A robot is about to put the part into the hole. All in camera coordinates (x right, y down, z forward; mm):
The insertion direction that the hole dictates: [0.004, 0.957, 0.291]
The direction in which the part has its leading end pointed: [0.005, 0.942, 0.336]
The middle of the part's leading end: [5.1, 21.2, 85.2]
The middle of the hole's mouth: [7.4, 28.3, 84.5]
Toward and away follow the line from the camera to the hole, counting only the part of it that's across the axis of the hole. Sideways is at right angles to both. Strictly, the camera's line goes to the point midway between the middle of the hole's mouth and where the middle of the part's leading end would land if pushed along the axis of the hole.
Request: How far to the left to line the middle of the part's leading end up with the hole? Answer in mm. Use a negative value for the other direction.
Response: -2.5

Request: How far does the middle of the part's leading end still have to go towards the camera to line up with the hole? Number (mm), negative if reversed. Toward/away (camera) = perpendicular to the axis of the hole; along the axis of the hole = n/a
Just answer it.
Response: +2.6

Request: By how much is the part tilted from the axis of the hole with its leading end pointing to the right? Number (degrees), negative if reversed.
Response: 0

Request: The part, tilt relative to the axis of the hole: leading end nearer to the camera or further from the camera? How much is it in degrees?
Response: further, 3 deg
